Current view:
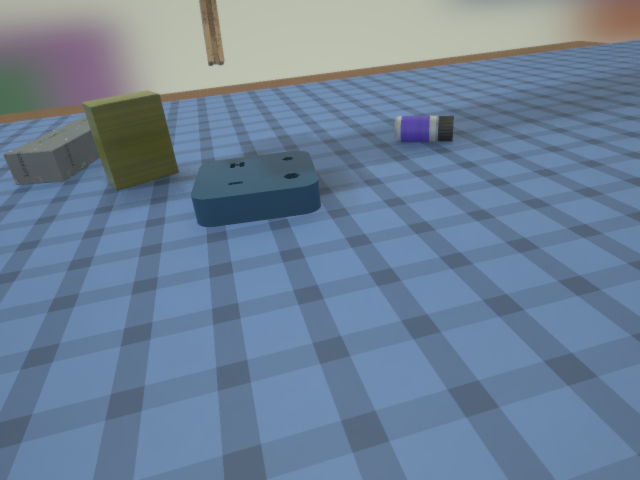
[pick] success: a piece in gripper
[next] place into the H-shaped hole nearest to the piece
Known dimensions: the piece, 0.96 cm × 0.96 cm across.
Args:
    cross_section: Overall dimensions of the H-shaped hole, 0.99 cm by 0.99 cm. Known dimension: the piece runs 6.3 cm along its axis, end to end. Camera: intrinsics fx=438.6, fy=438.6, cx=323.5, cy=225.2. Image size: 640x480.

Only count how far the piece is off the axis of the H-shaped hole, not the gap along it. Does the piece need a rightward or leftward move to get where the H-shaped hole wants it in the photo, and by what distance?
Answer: Rightward, 1.5 mm
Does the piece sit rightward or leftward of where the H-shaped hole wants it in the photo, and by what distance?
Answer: Leftward, 1.5 mm
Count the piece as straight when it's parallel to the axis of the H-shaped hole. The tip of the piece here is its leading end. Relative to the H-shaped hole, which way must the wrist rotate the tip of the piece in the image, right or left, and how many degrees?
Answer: Right, 2 degrees
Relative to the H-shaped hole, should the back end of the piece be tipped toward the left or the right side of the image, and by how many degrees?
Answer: Toward the left side, 2 degrees
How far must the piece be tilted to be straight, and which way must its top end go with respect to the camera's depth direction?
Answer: 19 degrees, top end toward the camera
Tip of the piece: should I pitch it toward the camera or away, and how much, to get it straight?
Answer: Away, 19°
